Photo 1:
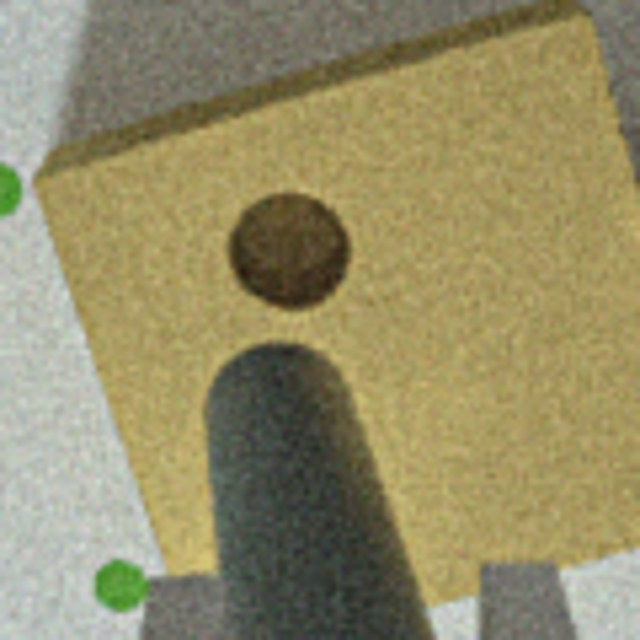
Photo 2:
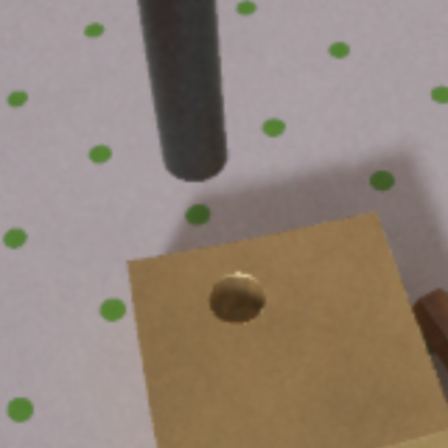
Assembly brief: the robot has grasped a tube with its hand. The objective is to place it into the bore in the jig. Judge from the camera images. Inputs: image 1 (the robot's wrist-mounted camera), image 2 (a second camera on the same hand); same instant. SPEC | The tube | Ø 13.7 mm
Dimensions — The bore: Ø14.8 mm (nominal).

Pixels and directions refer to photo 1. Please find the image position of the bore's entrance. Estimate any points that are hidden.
[290, 251]
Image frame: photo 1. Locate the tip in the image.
[279, 414]
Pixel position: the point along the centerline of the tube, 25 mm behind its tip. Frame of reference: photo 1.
[299, 508]
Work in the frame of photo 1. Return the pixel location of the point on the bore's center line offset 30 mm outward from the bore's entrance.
[293, 311]
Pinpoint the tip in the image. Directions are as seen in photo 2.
[195, 155]
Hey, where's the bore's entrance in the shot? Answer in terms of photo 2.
[236, 298]
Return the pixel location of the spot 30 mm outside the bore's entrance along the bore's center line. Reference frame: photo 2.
[223, 244]
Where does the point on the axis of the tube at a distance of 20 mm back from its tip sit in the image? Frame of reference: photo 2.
[187, 95]
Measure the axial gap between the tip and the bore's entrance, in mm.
67.2
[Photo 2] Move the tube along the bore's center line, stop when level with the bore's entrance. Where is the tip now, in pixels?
[230, 298]
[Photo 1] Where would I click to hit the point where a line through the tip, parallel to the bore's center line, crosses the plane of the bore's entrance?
[275, 251]
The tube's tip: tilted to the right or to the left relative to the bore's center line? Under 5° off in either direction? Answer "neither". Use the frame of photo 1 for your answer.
neither
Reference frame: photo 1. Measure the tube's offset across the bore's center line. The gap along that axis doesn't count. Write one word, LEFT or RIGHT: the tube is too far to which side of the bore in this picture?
LEFT
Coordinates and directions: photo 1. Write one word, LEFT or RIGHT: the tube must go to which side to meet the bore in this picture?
RIGHT
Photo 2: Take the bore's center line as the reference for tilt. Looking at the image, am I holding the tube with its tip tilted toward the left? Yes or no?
Yes
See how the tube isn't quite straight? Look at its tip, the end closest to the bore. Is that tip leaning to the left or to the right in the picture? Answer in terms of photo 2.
Left
